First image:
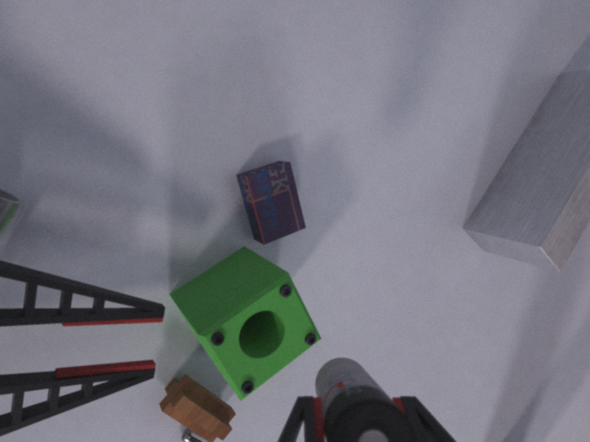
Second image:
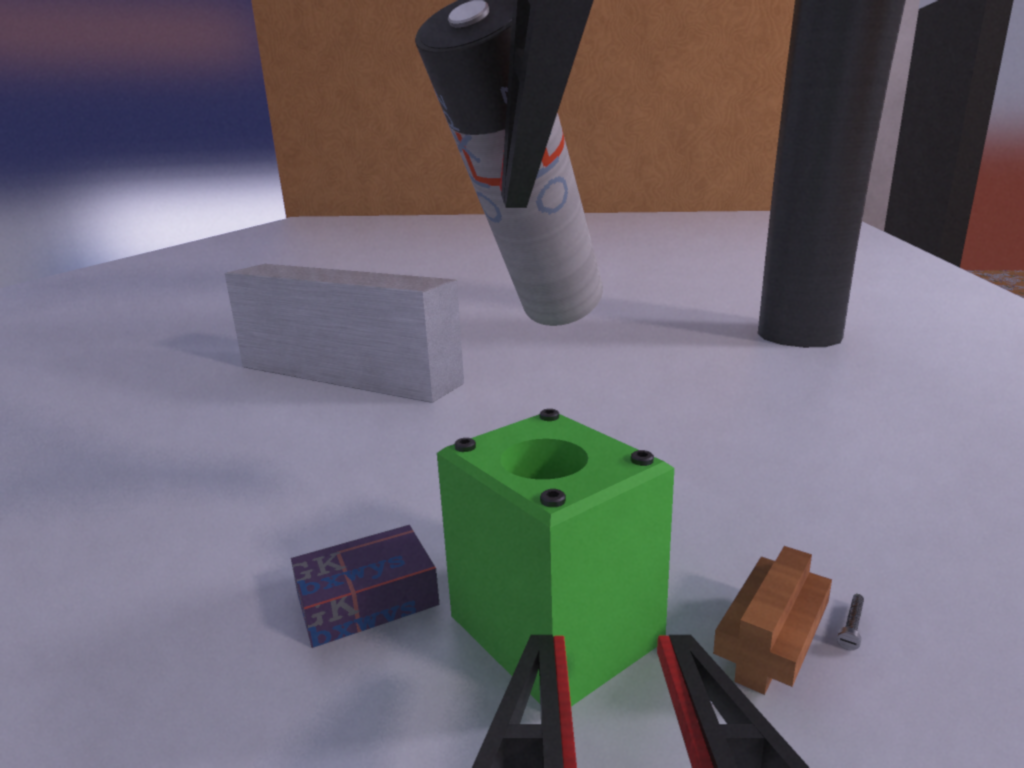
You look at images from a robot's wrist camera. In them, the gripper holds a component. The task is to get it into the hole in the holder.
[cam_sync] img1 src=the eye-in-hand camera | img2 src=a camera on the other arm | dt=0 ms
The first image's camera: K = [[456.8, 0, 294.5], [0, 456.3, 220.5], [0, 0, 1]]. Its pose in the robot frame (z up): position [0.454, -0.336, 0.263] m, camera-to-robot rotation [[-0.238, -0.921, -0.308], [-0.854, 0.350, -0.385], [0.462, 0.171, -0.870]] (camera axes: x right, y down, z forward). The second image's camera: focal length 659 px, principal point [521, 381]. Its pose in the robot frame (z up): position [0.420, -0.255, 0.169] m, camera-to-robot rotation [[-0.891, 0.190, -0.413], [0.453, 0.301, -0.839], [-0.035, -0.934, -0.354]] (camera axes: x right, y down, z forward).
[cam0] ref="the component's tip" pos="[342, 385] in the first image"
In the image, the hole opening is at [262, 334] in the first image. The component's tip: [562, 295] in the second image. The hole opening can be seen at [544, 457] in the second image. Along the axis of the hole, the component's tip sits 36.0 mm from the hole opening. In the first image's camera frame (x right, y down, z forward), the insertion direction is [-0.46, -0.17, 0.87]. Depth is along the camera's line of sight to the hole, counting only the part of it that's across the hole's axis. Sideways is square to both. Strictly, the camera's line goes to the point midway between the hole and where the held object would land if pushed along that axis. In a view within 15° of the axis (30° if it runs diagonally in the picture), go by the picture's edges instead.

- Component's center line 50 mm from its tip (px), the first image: [360, 421]
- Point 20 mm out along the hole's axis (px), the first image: [282, 354]
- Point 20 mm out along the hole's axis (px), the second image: [542, 382]
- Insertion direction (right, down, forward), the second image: [0.04, 0.93, 0.35]
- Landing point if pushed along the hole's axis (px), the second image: [564, 424]
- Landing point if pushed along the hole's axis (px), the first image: [298, 346]
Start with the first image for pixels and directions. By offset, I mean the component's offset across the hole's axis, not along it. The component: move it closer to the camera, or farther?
Closer
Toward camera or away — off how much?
19 mm away from the camera.
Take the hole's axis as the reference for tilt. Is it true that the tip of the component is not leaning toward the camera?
Yes
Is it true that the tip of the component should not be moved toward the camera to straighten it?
No
